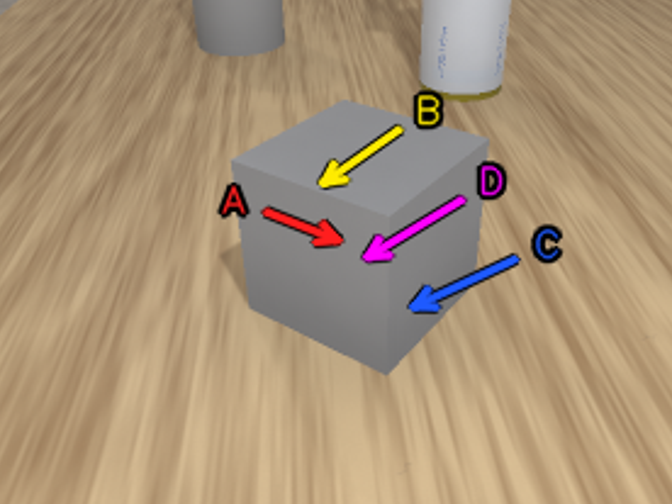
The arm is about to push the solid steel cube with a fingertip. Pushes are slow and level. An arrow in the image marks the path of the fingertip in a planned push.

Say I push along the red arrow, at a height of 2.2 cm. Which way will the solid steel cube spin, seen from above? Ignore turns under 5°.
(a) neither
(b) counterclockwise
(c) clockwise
a
